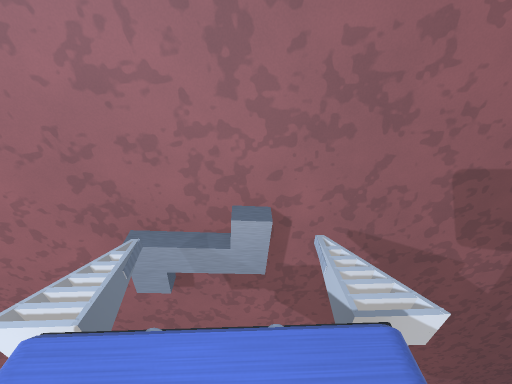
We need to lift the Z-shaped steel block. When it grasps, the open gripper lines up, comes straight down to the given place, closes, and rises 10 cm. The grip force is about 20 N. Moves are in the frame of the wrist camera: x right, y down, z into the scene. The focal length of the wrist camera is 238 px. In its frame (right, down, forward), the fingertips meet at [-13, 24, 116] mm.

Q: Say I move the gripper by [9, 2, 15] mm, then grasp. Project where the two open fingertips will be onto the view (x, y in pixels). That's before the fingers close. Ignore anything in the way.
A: [171, 240] and [324, 237]

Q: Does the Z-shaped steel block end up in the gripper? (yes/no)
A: no
